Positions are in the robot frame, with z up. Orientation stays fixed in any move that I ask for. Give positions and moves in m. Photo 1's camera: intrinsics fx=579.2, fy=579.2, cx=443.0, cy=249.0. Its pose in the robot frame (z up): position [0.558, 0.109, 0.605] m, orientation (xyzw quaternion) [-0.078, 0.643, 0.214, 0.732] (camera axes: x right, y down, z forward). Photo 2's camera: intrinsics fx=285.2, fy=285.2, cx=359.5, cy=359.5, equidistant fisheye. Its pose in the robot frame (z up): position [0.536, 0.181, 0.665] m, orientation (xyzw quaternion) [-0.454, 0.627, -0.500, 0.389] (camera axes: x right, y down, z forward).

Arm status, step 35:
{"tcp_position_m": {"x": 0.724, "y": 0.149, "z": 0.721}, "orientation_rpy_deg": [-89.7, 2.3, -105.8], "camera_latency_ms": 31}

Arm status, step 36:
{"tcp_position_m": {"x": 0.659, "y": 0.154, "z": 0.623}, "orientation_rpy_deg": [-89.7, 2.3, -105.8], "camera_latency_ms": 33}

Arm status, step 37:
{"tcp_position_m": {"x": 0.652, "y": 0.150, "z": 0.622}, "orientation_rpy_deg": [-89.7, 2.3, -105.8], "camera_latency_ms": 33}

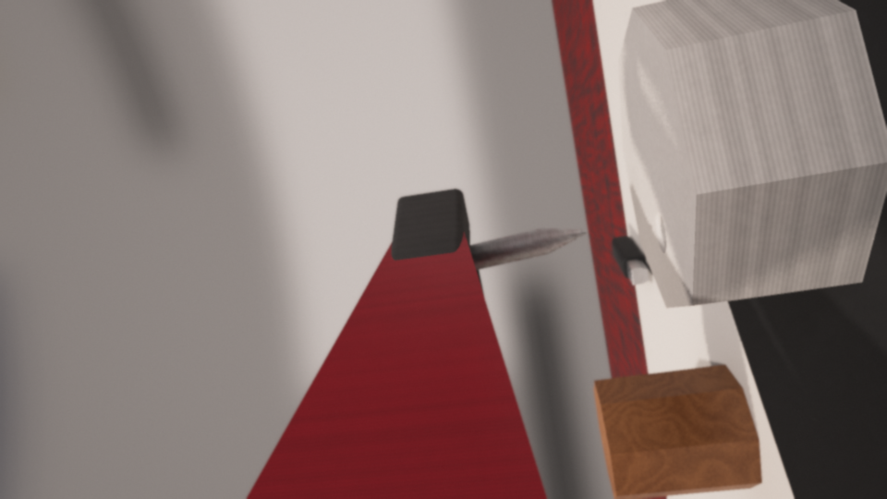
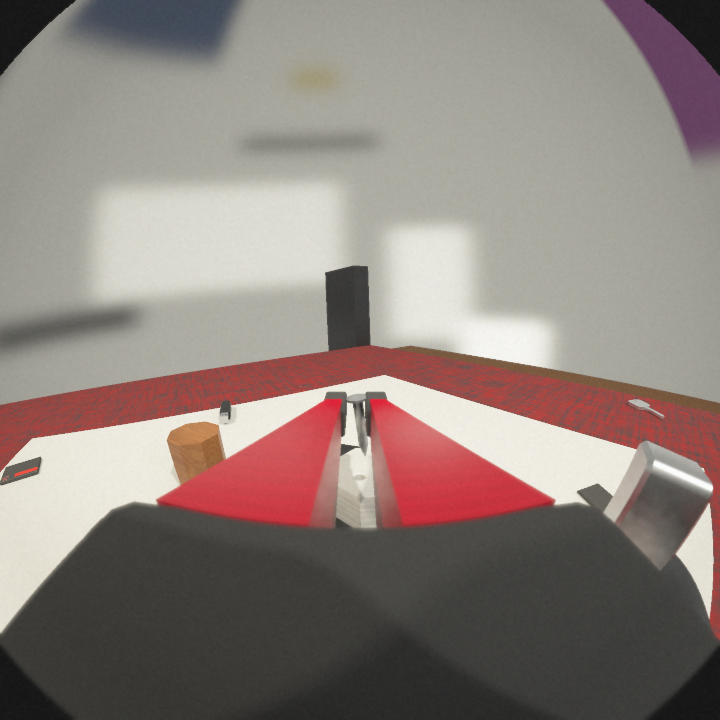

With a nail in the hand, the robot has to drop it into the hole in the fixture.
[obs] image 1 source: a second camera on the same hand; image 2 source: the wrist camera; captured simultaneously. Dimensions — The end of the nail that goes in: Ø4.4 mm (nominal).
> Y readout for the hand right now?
0.150
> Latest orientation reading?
[-89.7, 2.3, -105.8]
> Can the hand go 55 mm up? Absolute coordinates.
{"x": 0.652, "y": 0.150, "z": 0.677}
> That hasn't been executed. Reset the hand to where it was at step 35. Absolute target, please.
{"x": 0.724, "y": 0.149, "z": 0.721}
